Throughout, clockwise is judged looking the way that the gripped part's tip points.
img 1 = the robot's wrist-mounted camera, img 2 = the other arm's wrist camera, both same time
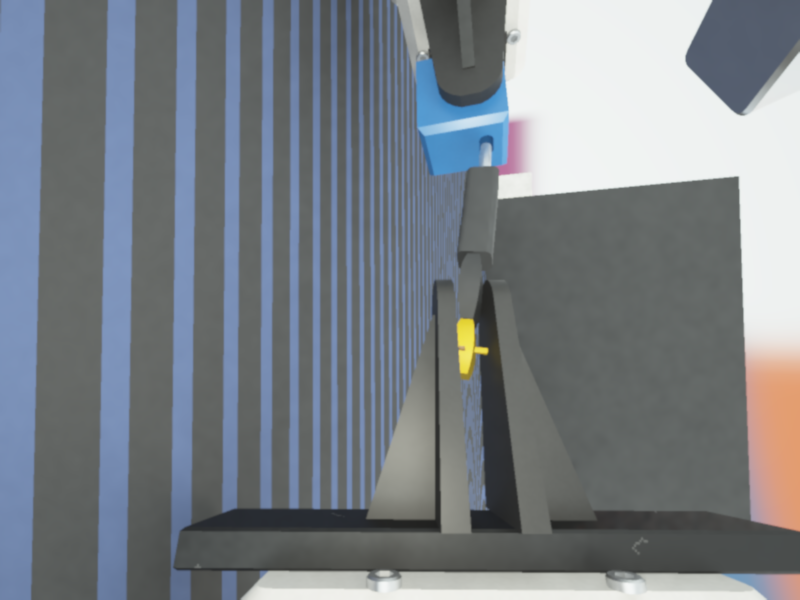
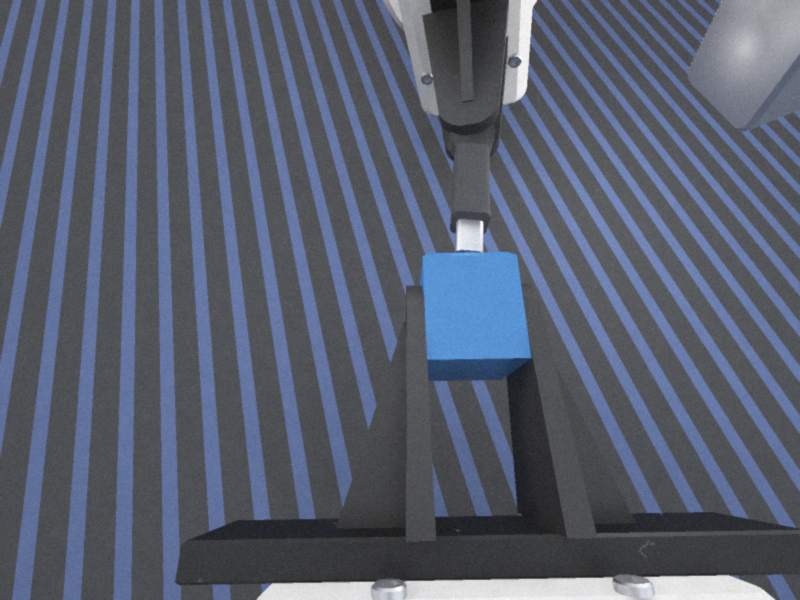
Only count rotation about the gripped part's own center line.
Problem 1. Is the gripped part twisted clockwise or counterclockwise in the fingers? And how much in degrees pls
counterclockwise, 13 degrees

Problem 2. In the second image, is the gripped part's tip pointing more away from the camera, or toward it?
toward

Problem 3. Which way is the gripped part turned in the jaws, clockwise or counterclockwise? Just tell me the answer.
counterclockwise
